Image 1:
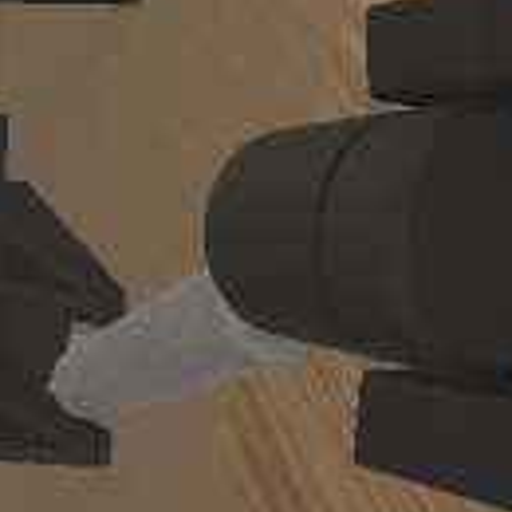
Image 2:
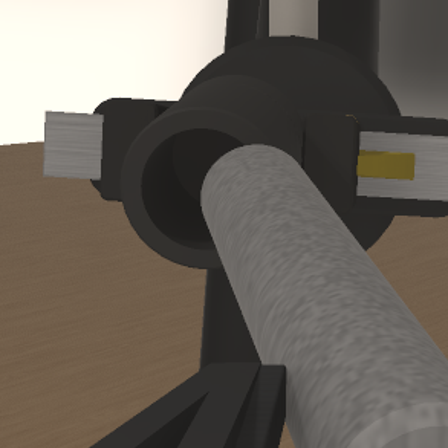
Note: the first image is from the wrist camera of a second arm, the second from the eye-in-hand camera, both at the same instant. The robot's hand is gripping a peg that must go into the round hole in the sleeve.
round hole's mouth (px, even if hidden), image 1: (295, 233)
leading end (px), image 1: (279, 296)
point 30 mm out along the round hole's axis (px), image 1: (198, 229)
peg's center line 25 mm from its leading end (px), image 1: (206, 330)
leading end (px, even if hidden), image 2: (254, 195)
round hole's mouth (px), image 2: (204, 190)
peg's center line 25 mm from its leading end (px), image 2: (283, 247)
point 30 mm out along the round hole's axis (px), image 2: (166, 242)
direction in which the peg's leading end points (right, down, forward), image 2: [-0.30, -0.31, 0.90]
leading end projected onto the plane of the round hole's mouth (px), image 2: (256, 190)
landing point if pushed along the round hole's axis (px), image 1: (290, 298)
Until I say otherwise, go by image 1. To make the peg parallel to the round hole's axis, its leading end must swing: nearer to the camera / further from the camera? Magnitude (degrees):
3 degrees further
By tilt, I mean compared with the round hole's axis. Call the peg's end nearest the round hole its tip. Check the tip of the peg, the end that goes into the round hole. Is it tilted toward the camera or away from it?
Toward the camera
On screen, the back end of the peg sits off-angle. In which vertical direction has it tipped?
Down
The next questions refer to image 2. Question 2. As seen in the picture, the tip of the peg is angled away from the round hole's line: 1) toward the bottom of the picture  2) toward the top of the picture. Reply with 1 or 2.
2
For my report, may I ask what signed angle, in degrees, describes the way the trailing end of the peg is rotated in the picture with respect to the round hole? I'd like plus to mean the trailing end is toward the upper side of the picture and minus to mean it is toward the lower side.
-3°
